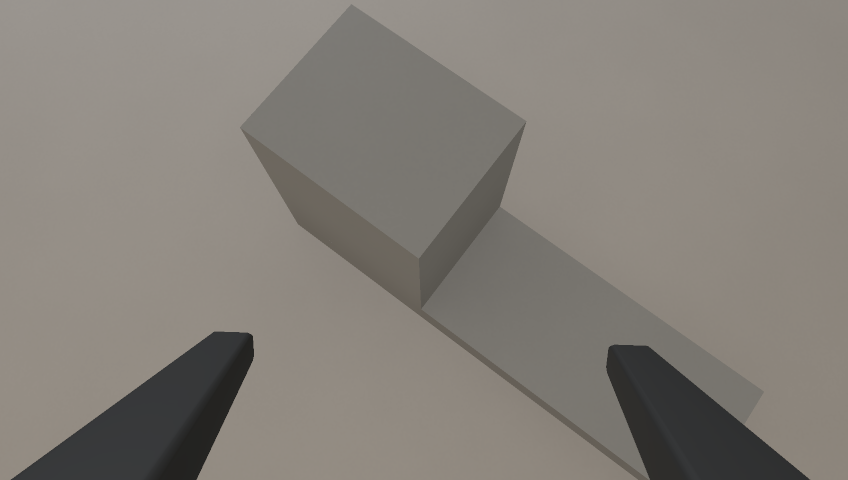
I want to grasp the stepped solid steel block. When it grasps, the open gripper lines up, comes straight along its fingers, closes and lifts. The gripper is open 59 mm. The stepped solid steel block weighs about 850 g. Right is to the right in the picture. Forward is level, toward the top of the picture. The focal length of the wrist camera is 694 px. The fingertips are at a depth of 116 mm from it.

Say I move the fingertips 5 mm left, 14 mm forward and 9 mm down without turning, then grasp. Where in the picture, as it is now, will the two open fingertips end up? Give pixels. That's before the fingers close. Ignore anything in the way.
[243, 275] and [561, 285]

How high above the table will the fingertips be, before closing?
51 mm

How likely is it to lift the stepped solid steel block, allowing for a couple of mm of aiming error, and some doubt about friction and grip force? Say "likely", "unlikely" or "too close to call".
unlikely

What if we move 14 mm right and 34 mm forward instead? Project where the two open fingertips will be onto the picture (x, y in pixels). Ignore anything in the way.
[342, 154] and [669, 164]

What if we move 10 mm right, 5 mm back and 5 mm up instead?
[307, 375] and [680, 387]

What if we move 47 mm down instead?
[302, 372] and [556, 380]

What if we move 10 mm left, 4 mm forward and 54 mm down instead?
[267, 356] and [509, 364]
